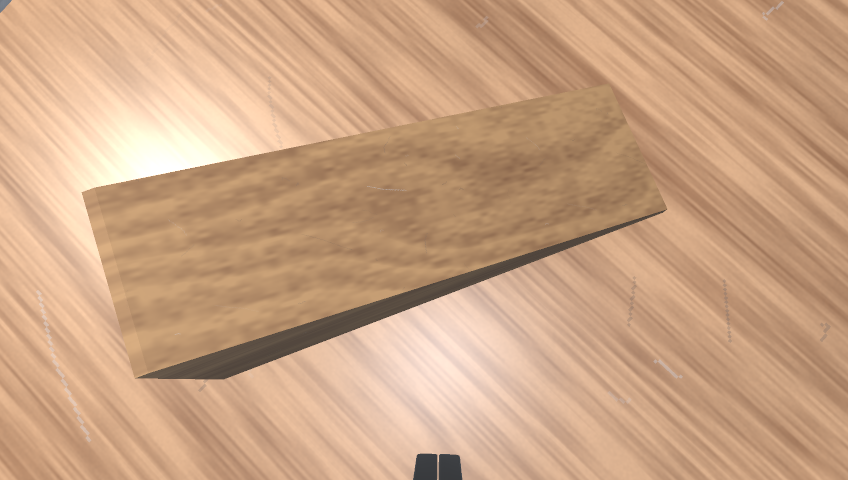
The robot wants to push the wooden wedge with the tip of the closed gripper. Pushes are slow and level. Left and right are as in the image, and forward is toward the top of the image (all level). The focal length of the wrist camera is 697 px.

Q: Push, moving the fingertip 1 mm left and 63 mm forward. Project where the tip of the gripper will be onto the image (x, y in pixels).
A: (431, 120)

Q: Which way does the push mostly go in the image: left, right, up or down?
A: up

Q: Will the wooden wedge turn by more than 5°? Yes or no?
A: Yes

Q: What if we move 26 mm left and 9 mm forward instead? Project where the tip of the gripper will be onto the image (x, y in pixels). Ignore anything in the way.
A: (287, 418)
